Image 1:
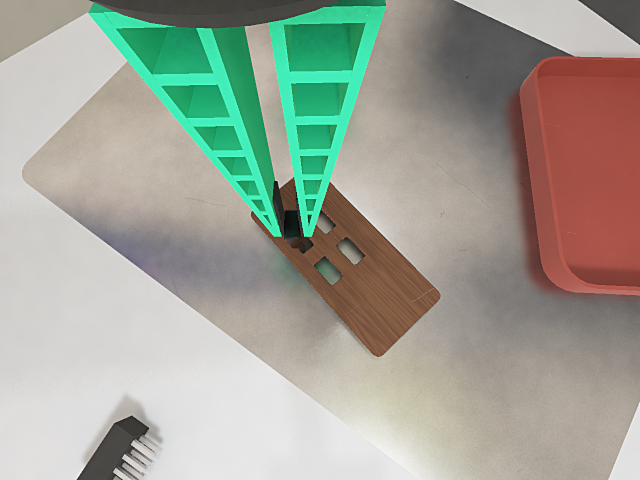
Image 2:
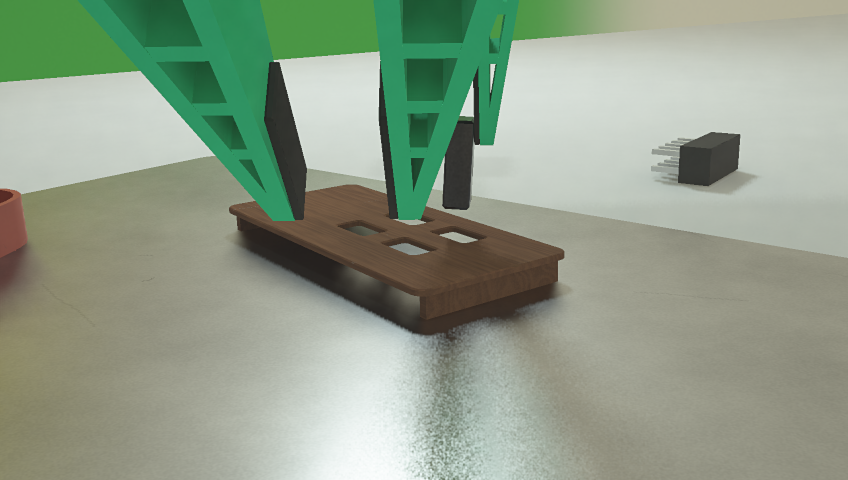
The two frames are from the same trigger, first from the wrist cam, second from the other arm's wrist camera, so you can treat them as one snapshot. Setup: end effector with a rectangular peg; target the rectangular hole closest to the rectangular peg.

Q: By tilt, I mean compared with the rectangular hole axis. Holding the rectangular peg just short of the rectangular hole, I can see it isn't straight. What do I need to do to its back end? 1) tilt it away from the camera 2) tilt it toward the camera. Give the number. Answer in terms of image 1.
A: 1
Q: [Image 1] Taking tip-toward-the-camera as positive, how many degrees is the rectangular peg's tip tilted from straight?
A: -3 degrees
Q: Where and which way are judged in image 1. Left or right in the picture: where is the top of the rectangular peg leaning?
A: Left
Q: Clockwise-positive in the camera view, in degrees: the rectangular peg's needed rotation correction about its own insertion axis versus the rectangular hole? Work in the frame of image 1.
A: -42°
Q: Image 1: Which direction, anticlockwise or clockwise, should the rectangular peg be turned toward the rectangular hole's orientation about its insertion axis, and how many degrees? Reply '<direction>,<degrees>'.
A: anticlockwise,42
